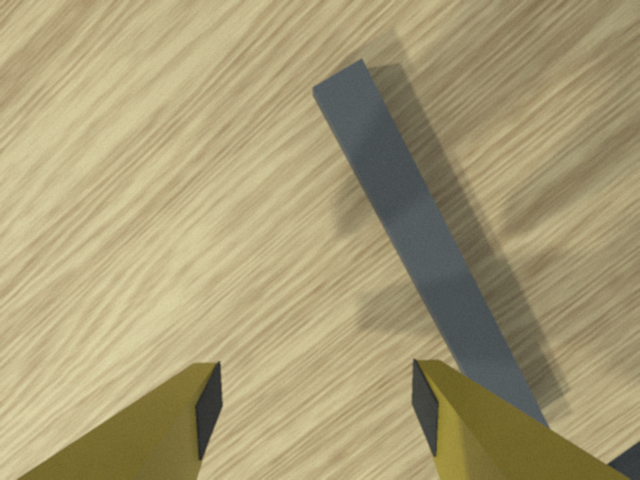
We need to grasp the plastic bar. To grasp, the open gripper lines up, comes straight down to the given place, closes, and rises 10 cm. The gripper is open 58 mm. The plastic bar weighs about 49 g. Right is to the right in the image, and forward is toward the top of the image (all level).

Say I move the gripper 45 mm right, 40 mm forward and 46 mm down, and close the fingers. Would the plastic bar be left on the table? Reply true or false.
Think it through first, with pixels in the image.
Open fingertips: (356, 232) and (500, 230)
Their height above the table: 6 mm
Way in: clear.
The fingers overlap it by 11 mm from their tips.
Width at the pads: 29 mm
Once gripped, the pads press on it head-on.
Weight: about 49 g
Center of mass: (436, 271), 18 mm horizontally from the middle of where it's gripped
The pads can hold that.
Answer: false

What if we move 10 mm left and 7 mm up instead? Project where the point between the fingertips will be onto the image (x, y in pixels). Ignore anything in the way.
(282, 395)

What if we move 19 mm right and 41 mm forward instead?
(382, 250)

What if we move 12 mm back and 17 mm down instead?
(317, 389)

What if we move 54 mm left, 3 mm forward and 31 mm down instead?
(172, 333)

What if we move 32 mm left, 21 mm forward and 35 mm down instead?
(231, 284)

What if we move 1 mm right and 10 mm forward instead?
(319, 351)

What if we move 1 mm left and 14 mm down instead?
(312, 360)
